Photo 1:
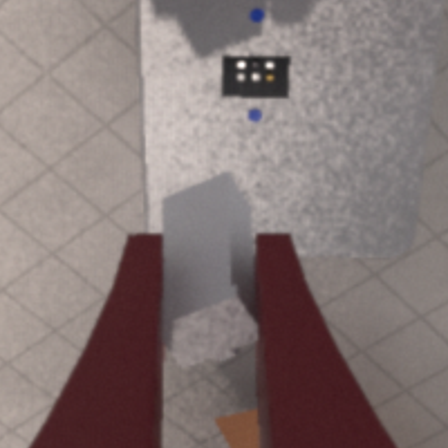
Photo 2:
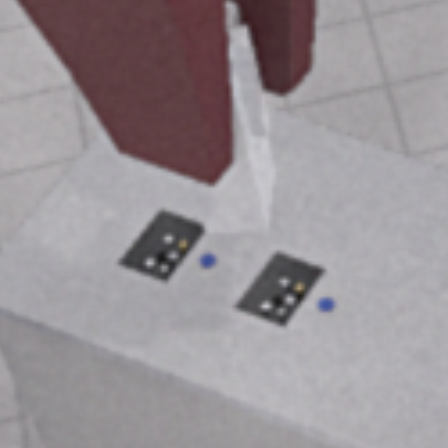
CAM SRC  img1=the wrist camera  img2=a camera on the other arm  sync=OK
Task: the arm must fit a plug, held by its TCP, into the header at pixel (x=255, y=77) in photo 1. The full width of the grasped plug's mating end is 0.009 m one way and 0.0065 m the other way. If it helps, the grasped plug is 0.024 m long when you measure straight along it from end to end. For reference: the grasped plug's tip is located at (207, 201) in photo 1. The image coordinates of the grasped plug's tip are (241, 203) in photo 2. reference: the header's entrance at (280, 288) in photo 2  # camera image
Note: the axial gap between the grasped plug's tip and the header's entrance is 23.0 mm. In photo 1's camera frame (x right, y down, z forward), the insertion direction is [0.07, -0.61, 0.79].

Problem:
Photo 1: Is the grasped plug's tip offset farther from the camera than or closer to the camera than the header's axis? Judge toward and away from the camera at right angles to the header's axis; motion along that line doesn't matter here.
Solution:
farther
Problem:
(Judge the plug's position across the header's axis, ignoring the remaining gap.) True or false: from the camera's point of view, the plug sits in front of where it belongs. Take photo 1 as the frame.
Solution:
False
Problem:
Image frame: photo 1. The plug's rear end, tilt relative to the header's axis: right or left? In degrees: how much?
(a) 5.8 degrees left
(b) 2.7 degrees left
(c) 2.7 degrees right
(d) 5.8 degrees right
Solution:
c
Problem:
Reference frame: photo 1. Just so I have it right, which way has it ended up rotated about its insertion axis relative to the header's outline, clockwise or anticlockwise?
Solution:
Anticlockwise
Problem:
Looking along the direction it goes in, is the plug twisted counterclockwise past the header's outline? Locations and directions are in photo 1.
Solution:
Yes.
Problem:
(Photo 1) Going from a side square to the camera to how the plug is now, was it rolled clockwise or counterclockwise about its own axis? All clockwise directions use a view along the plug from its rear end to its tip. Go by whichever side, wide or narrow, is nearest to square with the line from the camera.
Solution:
counterclockwise
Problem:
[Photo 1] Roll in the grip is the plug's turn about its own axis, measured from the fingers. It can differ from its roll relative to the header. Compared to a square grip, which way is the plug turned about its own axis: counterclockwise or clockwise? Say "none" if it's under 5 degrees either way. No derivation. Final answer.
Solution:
counterclockwise
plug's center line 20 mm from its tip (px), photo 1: (208, 309)
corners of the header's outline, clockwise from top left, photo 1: (221, 55), (290, 56), (289, 98), (221, 97)
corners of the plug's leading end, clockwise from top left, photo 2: (215, 173), (275, 171), (268, 232), (206, 235)
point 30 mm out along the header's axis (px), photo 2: (226, 110)
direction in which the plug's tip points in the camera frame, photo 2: [0.01, 0.61, 0.79]
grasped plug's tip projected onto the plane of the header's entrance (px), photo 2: (282, 335)
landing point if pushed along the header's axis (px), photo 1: (214, 99)
